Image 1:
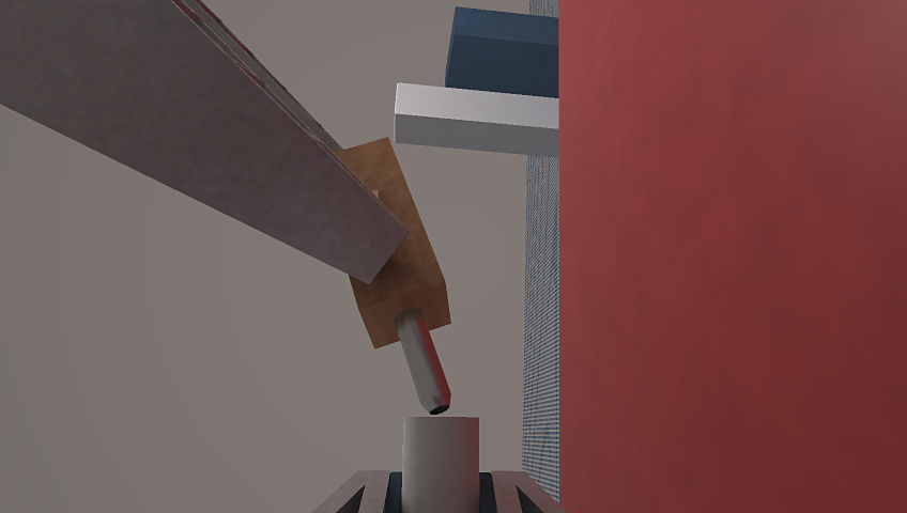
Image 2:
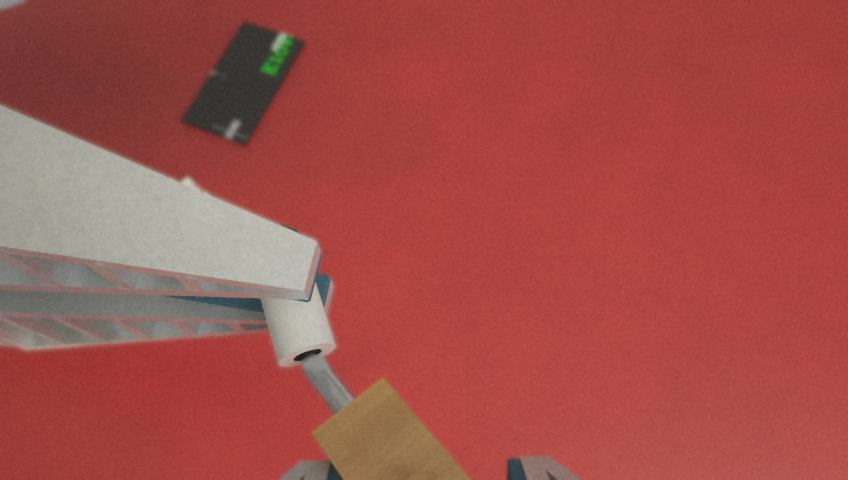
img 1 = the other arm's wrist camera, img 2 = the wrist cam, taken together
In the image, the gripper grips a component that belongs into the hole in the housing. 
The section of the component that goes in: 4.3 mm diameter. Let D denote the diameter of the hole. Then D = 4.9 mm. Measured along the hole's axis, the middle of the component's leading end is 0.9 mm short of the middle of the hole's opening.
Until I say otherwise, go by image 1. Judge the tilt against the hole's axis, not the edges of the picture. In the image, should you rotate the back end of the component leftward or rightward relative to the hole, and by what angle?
Rightward, 19°
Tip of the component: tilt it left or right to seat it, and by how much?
Left by 19°
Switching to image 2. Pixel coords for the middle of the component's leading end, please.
(309,359)
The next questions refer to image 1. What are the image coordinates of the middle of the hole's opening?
(441,417)
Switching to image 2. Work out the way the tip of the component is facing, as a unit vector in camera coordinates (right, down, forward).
[-0.62, -0.53, 0.58]
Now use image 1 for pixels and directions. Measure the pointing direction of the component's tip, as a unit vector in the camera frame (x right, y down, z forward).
[0.32, 0.78, -0.53]
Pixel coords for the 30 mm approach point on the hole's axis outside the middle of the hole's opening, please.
(443,201)
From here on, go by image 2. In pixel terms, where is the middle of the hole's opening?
(307,355)
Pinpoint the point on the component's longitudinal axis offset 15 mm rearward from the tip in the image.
(358,423)
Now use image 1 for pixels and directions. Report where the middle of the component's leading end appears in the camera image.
(439,410)
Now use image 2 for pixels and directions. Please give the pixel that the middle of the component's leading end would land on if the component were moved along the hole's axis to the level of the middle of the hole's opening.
(307,354)
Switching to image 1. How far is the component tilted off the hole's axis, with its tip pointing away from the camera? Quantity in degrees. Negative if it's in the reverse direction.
-20
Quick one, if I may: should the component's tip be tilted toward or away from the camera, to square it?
Away
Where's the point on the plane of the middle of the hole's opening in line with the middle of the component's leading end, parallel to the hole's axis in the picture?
(439,417)
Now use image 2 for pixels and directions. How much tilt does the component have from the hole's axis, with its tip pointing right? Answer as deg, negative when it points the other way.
-17
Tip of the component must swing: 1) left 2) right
2
